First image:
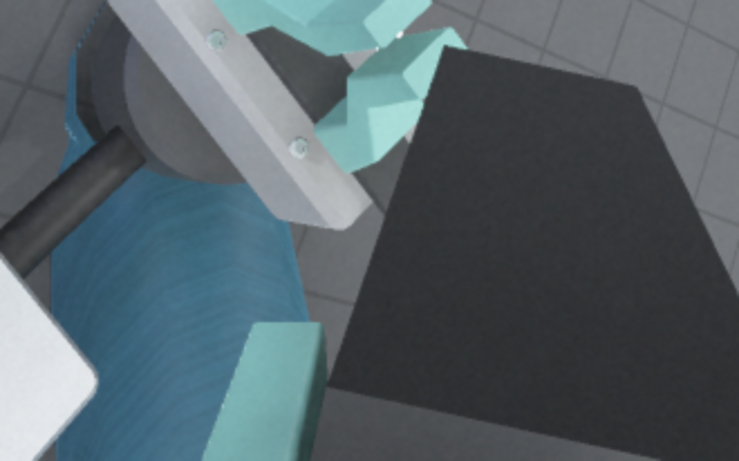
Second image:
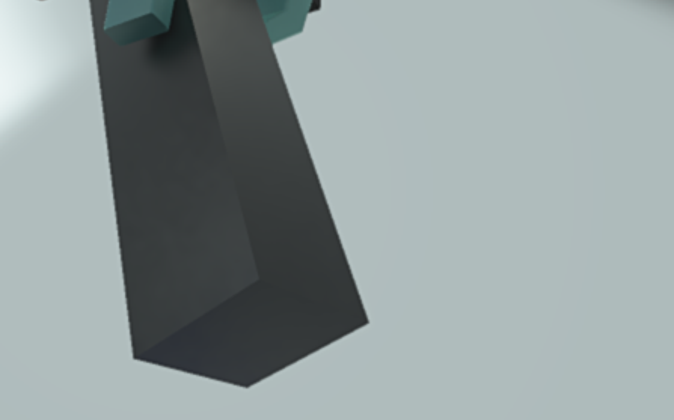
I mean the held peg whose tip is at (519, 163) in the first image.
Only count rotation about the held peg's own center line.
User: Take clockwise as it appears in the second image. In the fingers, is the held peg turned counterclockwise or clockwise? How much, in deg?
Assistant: Counterclockwise, 12 deg
